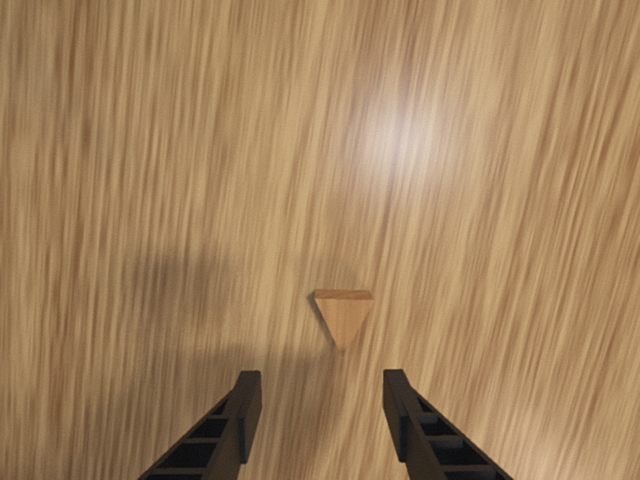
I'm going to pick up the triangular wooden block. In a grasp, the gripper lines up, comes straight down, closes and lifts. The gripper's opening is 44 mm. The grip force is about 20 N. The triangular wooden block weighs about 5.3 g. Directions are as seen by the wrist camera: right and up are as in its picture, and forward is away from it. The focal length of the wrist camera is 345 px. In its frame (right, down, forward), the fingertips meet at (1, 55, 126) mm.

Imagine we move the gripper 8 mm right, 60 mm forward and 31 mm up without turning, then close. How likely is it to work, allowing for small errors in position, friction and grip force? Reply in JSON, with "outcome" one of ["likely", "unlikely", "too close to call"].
{"outcome": "too close to call"}
